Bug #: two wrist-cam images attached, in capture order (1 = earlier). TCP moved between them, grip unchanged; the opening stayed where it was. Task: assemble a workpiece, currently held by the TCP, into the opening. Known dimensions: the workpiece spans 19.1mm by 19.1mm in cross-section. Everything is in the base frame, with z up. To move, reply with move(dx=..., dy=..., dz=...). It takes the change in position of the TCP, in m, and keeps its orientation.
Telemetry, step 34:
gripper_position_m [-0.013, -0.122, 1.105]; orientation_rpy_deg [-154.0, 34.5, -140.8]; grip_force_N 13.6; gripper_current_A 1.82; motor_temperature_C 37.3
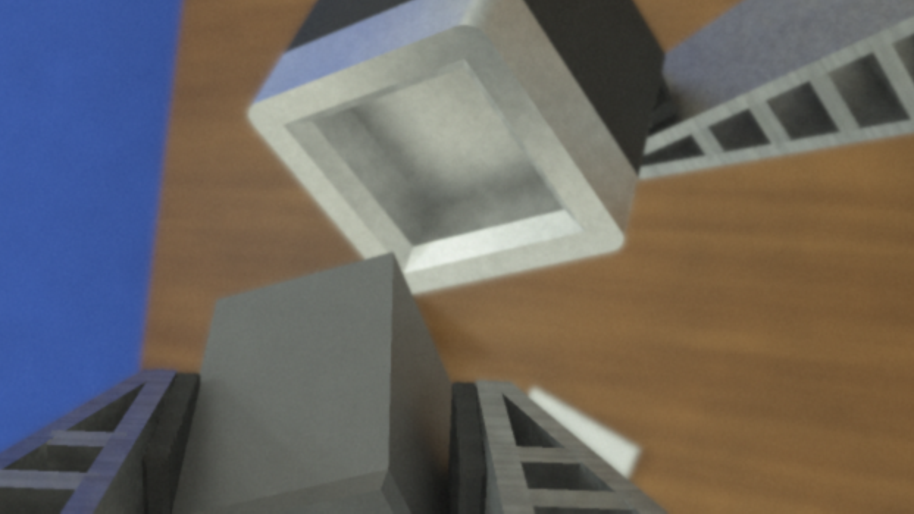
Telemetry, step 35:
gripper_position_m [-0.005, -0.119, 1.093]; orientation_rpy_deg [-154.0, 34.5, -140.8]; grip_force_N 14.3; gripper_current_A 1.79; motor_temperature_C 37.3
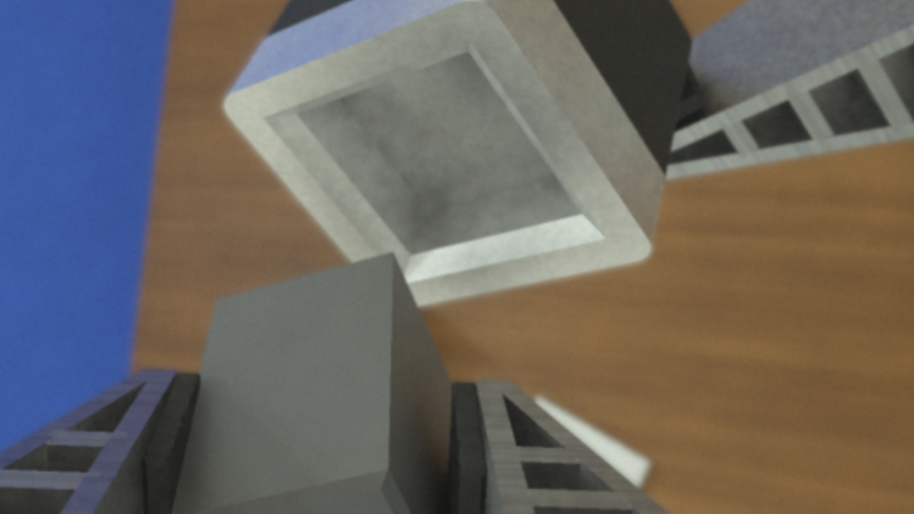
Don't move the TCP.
move(dx=0.000, dy=0.000, dz=0.000)

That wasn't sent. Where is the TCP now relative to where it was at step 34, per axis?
[0.008, 0.003, -0.012]
